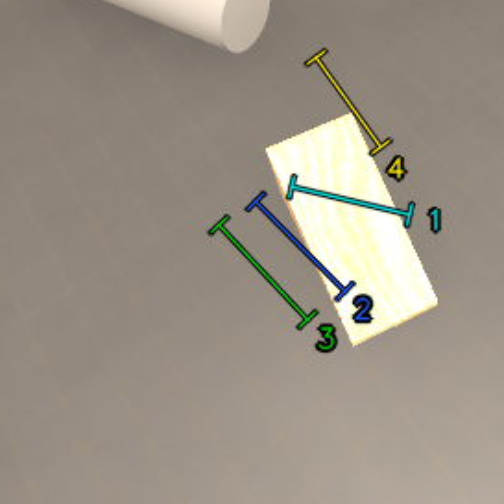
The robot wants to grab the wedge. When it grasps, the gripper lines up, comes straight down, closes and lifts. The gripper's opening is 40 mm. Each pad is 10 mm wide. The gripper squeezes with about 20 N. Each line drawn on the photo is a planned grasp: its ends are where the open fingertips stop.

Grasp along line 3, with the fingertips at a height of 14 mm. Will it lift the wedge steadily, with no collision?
No.
